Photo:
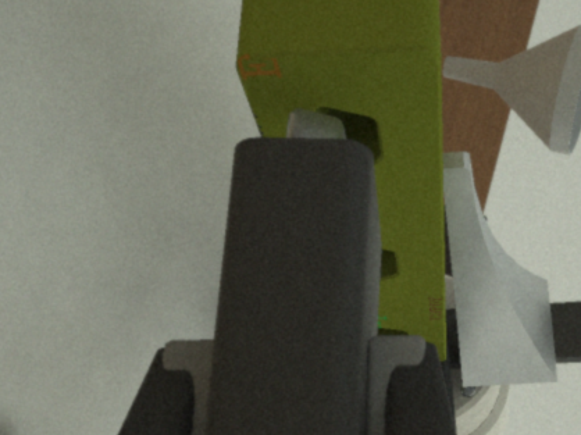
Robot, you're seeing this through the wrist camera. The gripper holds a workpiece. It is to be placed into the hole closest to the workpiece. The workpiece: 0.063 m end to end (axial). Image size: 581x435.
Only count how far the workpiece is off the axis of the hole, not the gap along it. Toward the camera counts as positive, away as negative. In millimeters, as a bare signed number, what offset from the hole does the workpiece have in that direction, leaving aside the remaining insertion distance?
7.6
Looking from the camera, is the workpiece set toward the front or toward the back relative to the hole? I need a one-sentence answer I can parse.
It is set toward the front.
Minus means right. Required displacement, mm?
-4.5 mm
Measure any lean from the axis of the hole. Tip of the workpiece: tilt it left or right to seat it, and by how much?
Left by 1.9°
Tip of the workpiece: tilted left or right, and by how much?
Right by 1.9°
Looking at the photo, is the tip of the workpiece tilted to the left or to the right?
To the right.
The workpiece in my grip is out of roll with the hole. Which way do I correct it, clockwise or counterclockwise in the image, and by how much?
Counterclockwise, by 2.6°.
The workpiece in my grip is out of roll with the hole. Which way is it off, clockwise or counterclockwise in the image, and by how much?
Clockwise, by 2.6°.
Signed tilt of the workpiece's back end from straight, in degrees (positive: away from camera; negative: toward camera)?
+3.3°
